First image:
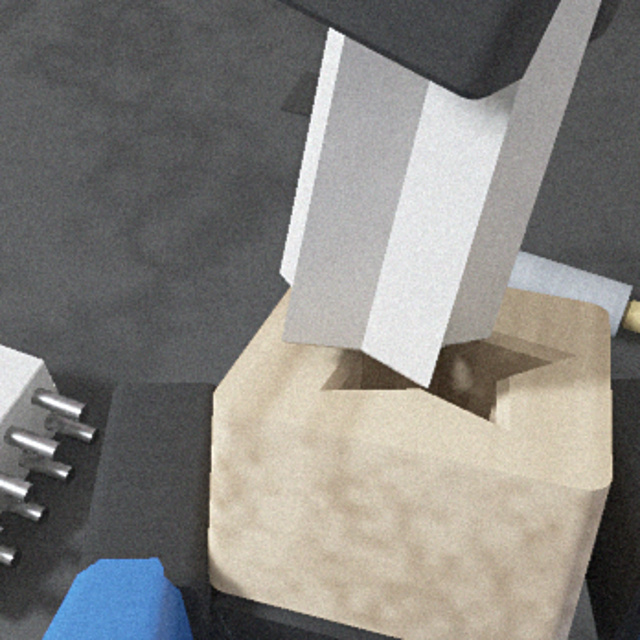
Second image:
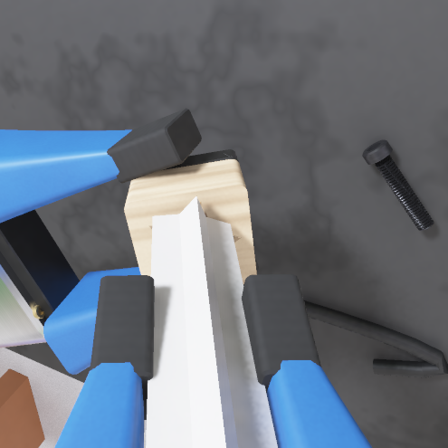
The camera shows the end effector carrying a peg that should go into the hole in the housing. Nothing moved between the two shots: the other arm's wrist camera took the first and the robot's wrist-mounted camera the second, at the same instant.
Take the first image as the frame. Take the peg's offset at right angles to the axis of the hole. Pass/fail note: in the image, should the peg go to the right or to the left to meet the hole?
To the right

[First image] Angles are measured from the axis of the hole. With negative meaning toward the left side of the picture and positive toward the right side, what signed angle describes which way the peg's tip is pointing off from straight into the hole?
-7°
